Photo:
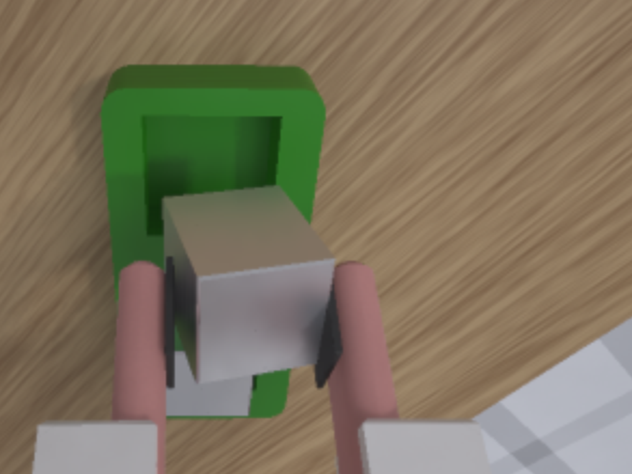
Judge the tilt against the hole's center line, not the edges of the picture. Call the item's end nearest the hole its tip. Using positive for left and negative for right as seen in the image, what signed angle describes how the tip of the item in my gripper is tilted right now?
12.9°
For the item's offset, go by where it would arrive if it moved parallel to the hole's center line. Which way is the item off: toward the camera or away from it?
Away from the camera, 5.2 mm.
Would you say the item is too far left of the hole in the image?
No
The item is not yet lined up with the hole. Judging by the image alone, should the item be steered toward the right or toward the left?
Toward the left
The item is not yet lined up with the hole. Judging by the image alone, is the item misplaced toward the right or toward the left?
Toward the right
